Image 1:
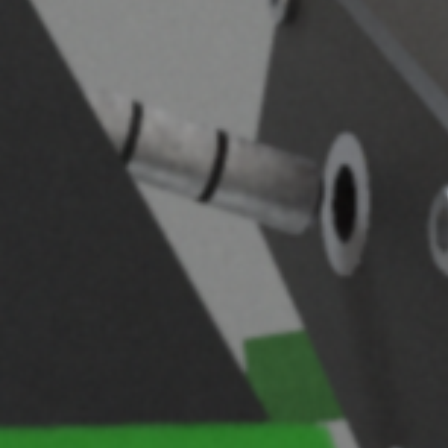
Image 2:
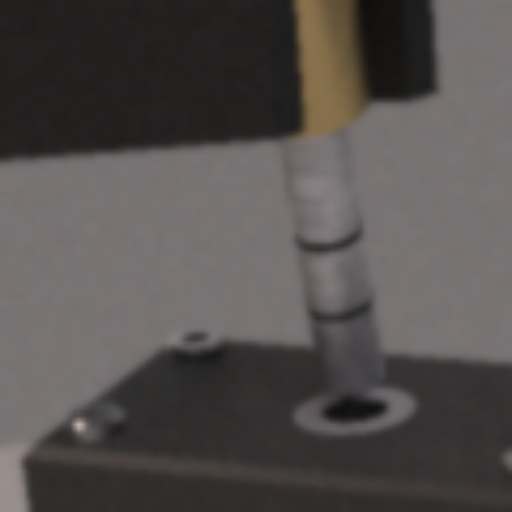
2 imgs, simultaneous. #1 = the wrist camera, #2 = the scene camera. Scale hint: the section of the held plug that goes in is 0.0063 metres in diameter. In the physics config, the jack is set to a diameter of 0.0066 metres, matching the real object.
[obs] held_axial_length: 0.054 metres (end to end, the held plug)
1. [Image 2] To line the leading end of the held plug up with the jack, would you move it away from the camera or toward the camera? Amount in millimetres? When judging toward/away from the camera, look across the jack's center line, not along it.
0.1 mm toward

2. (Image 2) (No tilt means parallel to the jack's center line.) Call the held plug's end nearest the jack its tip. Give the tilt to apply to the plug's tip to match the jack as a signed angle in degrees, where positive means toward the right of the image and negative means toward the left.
-3°

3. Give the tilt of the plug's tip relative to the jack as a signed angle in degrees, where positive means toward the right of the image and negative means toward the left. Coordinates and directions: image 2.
+3°

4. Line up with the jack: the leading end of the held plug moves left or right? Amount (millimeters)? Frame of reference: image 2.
0.1 mm left

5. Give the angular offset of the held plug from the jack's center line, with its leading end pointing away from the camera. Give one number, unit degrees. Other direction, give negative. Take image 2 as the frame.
12

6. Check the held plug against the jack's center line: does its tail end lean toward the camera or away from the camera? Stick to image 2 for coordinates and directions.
Toward

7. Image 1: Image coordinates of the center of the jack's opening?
(344, 203)

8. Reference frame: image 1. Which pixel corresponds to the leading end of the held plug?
(314, 201)

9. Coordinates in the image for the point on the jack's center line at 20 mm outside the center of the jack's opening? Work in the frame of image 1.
(110, 178)

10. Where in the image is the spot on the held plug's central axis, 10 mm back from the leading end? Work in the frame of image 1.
(202, 163)

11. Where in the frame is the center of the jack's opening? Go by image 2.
(354, 411)

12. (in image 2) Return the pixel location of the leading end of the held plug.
(353, 385)

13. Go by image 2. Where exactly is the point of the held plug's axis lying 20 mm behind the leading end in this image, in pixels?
(323, 201)

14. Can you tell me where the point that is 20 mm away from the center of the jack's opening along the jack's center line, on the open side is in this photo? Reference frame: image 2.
(334, 207)

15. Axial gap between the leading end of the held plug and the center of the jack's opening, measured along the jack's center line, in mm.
2.5 mm

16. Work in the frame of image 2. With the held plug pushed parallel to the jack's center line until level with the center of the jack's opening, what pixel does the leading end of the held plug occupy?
(356, 410)

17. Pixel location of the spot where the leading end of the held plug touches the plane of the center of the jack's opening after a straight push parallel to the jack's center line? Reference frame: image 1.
(344, 204)
